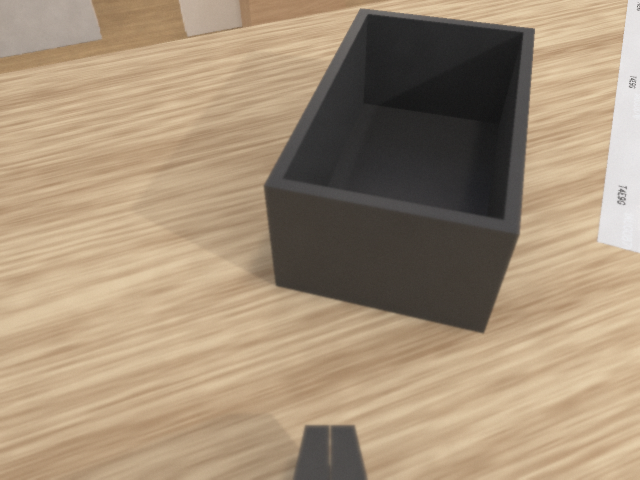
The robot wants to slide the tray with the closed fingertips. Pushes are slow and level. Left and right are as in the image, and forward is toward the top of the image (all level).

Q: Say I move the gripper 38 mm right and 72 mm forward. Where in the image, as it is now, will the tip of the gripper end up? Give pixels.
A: (443, 236)

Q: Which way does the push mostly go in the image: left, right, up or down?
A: up

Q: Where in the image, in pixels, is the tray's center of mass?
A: (412, 159)

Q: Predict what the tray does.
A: It slides, and turns counterclockwise by about 15° (seen from above).
